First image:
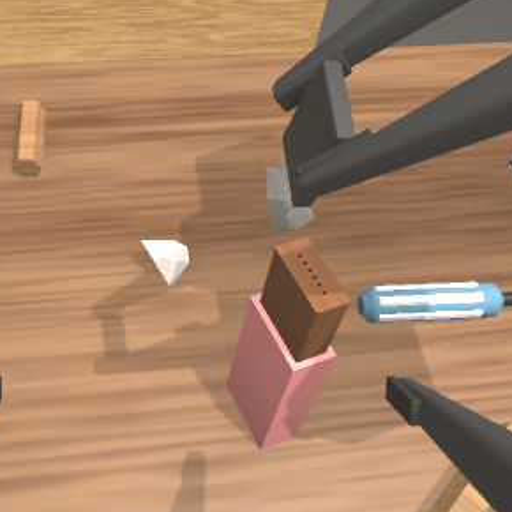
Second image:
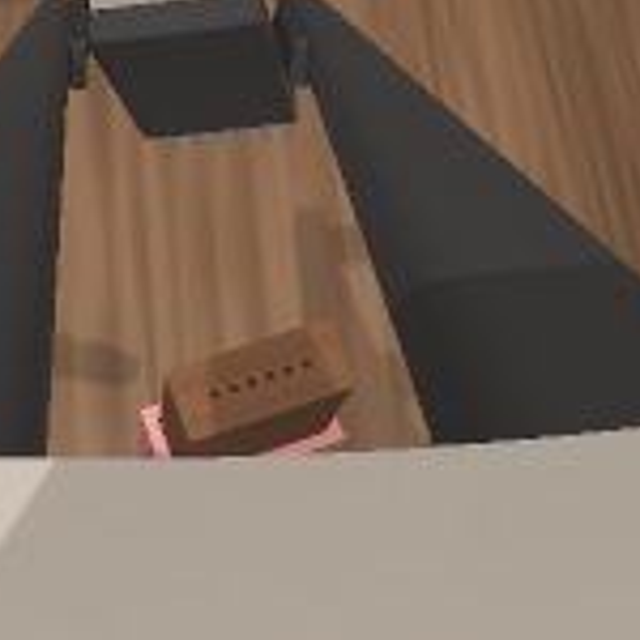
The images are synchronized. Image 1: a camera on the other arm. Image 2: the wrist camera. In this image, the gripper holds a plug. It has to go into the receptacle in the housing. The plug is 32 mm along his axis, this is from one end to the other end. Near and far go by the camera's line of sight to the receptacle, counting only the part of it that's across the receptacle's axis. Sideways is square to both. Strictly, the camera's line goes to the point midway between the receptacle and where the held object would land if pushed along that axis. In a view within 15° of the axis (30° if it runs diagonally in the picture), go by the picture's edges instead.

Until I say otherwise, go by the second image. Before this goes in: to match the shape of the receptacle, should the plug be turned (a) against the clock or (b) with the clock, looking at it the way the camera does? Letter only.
a
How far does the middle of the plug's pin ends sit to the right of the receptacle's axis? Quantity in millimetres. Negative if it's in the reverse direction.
-10.6
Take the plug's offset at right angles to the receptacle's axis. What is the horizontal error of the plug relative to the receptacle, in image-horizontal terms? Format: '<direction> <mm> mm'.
left 10.6 mm
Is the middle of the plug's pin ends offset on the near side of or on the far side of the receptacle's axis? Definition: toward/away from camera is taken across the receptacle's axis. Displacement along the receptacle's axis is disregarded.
far side
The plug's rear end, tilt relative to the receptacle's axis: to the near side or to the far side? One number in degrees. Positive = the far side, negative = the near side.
-7
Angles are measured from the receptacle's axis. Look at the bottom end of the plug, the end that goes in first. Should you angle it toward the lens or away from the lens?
toward
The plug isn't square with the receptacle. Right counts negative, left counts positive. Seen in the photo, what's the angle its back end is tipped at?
13°
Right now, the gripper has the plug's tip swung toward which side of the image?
Right
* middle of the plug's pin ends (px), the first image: (284, 189)
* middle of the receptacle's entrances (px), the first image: (312, 273)
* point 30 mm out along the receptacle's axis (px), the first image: (341, 195)
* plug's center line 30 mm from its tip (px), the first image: (335, 105)
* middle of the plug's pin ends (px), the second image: (232, 141)
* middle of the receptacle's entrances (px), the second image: (260, 379)
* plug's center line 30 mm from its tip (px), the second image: (176, 24)
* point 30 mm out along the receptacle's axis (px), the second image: (287, 306)
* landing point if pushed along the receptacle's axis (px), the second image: (209, 265)
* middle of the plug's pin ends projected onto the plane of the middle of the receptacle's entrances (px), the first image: (254, 295)
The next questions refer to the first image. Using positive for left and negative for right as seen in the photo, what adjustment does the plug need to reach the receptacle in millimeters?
-12.1 mm
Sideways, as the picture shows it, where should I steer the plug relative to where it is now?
Further right
